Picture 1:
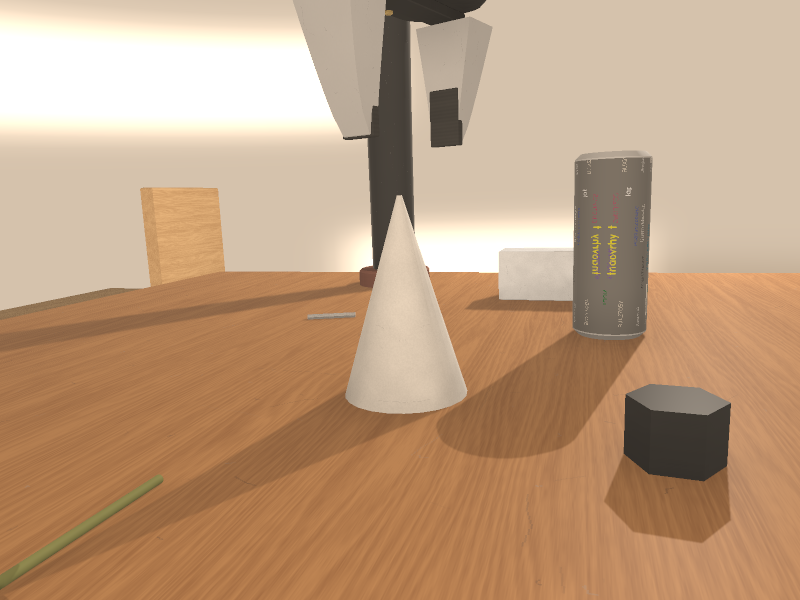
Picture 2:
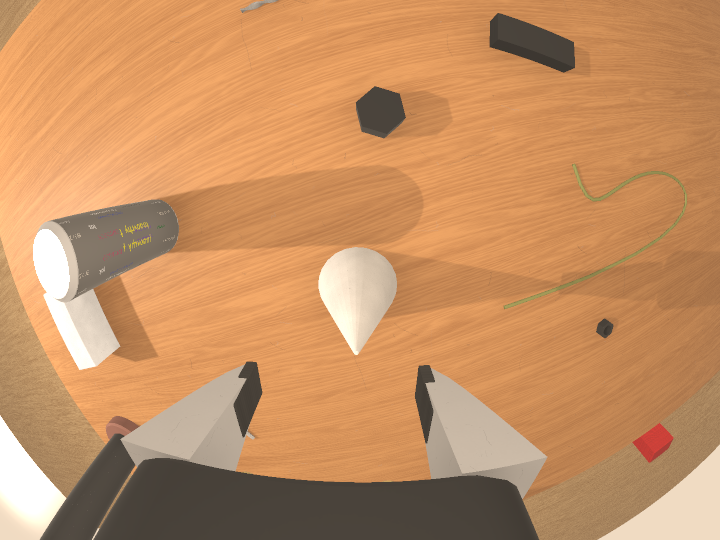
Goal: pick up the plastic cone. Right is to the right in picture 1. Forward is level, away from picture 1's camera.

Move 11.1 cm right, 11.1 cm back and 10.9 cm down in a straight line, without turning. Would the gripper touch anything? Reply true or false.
false
